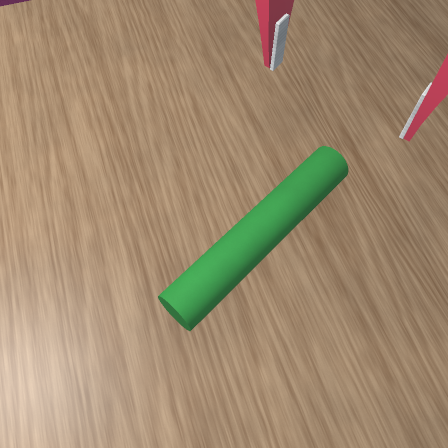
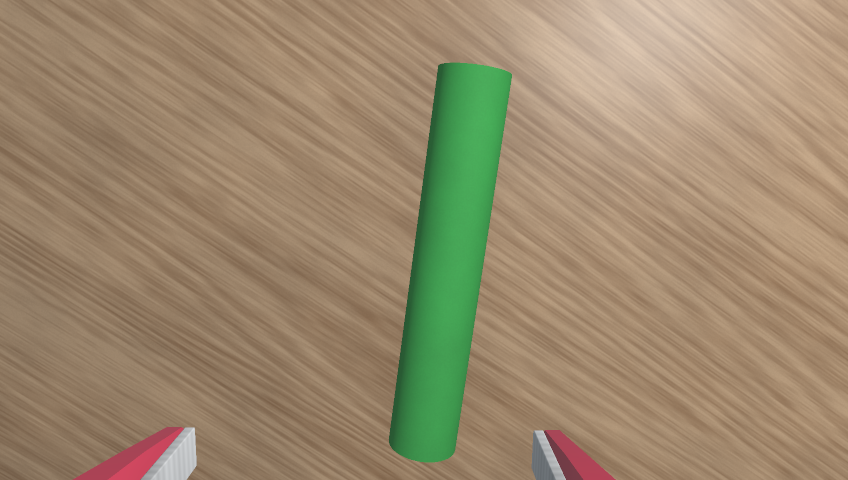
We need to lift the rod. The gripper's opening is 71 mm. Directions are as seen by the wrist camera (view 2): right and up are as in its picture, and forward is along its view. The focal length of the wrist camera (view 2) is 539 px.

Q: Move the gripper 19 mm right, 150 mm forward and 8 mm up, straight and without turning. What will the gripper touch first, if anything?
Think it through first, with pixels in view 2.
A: Path of the gripper's tip: [365, 447] to [437, 313]
Height above the table: 180 mm to 31 mm
Nothing is in the way.
Answer: Nothing
